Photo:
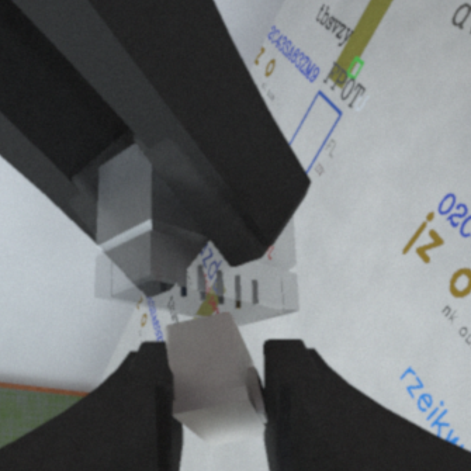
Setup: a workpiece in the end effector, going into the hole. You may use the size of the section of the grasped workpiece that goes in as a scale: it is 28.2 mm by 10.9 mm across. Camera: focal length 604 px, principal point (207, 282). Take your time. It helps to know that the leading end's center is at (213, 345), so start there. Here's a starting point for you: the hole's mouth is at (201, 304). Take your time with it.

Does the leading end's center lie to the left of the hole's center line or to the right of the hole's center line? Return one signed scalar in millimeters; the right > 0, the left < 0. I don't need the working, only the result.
1.8
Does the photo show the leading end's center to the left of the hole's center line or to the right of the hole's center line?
right
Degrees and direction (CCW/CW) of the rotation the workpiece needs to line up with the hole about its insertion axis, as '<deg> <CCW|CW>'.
37.4 CCW
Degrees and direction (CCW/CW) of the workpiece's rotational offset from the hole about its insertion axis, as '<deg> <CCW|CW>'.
37.4 CW
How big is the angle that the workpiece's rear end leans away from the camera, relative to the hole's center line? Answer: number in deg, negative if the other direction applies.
-8.4
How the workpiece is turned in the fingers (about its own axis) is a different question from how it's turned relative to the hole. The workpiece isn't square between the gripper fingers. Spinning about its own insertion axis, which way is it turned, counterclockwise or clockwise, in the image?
counterclockwise
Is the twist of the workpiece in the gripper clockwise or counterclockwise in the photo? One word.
counterclockwise
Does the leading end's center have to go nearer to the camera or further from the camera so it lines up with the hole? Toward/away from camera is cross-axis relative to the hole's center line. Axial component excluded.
nearer
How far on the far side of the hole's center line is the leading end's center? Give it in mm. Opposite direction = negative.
9.7
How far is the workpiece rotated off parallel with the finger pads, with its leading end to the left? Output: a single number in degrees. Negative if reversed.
8.5
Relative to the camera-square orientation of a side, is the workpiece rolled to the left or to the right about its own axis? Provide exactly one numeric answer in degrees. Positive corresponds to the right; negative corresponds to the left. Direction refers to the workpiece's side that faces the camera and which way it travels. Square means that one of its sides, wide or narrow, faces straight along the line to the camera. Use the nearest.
-7.7
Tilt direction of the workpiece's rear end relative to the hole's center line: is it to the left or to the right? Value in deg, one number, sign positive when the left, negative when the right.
-8.1
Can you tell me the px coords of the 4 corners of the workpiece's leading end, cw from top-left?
(162, 325), (230, 309), (253, 361), (199, 372)
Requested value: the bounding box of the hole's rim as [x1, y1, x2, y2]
[107, 279, 287, 323]
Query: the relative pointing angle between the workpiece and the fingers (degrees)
55.5°
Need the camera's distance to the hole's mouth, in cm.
9.9 cm
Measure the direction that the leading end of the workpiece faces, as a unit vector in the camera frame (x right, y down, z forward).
[-0.16, -0.89, 0.43]
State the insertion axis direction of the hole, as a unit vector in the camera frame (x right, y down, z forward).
[-0.02, -0.95, 0.30]
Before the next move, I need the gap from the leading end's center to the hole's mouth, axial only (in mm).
4.8 mm
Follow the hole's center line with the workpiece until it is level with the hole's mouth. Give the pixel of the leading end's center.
(212, 318)
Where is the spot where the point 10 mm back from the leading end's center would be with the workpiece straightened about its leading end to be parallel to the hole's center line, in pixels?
(214, 402)
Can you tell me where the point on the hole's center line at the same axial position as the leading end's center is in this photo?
(202, 333)
